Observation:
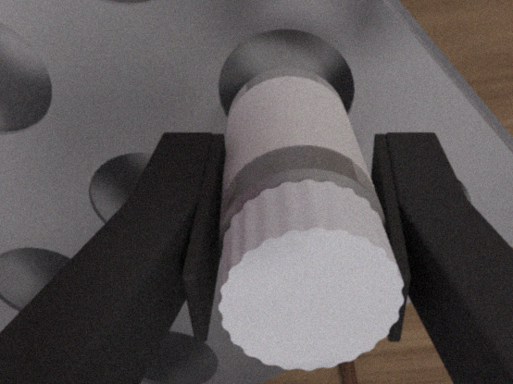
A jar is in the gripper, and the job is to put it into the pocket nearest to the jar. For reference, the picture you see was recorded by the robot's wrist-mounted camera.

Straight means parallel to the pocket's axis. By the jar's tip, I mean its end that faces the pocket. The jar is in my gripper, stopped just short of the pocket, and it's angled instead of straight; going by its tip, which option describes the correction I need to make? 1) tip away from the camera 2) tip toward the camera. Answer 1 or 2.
2

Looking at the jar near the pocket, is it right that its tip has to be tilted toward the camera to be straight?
Yes

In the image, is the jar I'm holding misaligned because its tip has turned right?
No

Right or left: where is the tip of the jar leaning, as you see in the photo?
left
